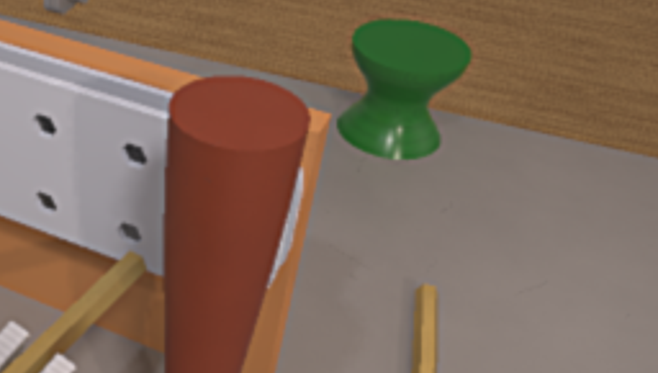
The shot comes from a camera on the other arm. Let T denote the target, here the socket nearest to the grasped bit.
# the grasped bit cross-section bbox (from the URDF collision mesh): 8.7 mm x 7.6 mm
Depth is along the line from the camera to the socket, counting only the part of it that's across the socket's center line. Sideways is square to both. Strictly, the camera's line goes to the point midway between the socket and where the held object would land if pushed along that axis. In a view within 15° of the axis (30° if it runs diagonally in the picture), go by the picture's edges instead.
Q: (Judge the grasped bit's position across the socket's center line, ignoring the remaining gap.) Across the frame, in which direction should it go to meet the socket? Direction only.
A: left
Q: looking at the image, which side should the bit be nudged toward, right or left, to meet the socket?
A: left
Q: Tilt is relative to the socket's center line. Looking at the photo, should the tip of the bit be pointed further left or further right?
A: It should be pointed further left.
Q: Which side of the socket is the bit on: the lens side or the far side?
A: the lens side
